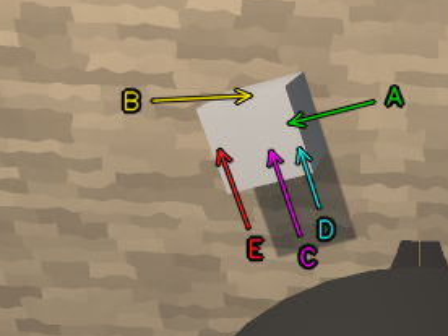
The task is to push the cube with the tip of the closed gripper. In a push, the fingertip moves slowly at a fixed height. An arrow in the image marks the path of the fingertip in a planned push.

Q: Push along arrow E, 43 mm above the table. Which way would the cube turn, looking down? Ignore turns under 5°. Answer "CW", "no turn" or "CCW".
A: CW
